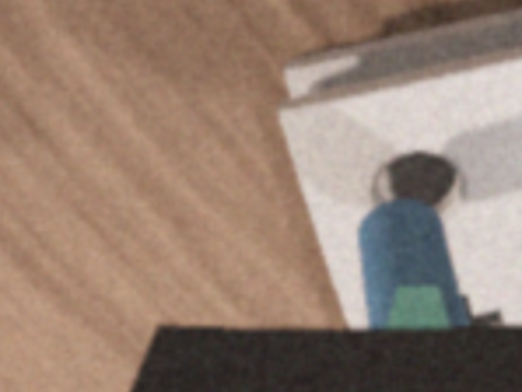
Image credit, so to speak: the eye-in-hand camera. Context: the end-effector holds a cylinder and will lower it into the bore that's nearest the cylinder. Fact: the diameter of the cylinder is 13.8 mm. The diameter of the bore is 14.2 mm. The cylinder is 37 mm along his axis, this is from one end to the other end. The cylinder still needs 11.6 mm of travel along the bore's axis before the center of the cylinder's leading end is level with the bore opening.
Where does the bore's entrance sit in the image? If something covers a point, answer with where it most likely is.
[419, 190]
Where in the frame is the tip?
[400, 233]
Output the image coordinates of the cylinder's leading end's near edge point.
[394, 199]
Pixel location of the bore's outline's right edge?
[460, 184]
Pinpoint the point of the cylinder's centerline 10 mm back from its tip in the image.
[408, 276]
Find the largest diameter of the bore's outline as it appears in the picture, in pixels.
83
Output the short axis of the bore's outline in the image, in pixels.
71
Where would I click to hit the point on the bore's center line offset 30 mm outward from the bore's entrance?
[441, 301]
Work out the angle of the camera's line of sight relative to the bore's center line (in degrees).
32
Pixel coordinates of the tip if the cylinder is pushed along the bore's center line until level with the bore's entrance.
[395, 195]
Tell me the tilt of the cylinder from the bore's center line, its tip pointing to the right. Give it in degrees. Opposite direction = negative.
-1
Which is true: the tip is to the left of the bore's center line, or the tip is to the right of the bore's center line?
Left
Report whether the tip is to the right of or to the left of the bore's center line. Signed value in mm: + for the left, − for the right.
4.1
